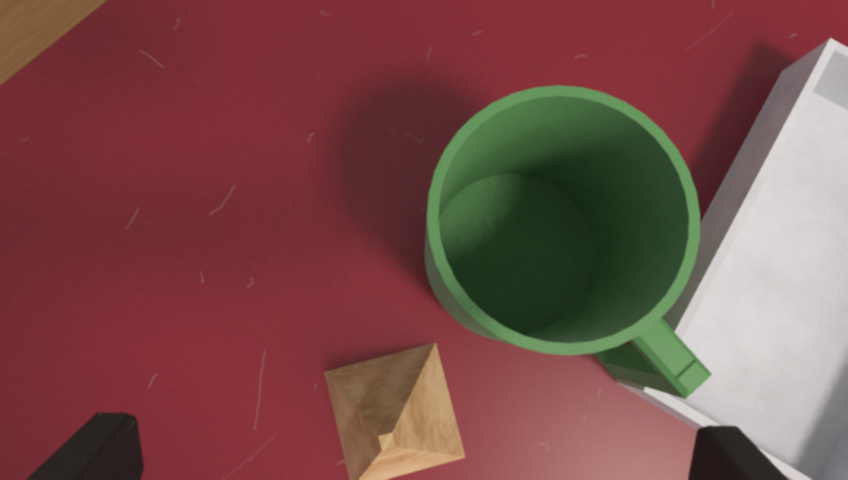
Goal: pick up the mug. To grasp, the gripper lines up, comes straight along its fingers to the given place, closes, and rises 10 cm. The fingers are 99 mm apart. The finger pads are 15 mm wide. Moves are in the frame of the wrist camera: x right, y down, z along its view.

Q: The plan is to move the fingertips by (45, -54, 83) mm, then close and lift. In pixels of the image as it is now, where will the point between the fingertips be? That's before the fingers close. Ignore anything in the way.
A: (560, 189)

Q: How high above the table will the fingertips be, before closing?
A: 97 mm

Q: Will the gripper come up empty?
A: No.

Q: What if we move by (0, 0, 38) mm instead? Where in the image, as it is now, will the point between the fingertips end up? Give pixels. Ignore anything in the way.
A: (418, 393)

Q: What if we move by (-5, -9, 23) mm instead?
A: (397, 369)

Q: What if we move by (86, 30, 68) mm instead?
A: (710, 467)

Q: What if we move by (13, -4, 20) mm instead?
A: (478, 396)

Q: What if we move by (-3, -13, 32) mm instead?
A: (405, 346)

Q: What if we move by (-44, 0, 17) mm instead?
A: (208, 420)
